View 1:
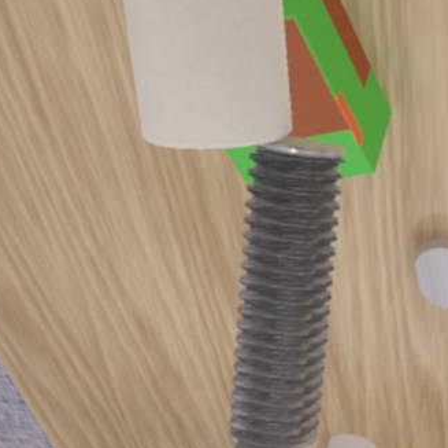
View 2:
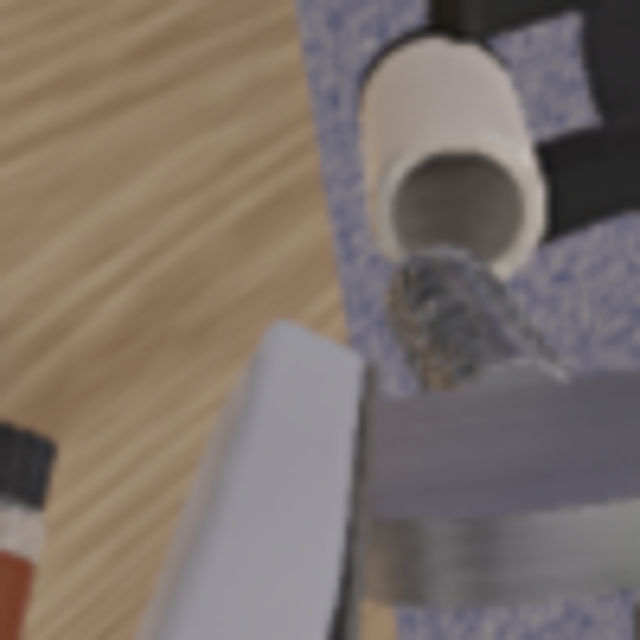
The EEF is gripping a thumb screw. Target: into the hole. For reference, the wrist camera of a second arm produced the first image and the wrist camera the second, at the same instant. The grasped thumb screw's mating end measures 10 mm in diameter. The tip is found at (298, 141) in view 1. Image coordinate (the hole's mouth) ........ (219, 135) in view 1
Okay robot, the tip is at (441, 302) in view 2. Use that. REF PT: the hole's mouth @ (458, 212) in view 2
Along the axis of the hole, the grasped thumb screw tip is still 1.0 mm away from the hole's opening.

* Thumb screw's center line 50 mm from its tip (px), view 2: (575, 515)
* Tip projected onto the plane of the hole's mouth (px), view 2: (441, 297)
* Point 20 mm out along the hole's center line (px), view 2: (478, 315)
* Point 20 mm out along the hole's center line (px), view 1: (239, 323)

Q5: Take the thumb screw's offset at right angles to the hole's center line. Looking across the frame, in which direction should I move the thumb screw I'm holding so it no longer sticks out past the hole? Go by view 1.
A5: To the left.
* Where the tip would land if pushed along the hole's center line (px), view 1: (297, 132)

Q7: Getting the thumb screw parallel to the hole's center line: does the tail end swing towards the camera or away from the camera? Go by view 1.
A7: Away

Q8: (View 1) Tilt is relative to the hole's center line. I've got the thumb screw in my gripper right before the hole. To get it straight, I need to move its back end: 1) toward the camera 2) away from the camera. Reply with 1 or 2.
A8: 2

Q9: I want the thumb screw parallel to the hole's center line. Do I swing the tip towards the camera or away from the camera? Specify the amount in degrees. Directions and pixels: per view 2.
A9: Towards, 8 deg

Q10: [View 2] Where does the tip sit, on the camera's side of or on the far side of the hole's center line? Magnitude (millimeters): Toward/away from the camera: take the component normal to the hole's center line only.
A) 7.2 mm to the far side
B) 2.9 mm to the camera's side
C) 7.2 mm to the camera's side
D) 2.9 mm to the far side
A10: A

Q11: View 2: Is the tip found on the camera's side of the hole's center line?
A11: No
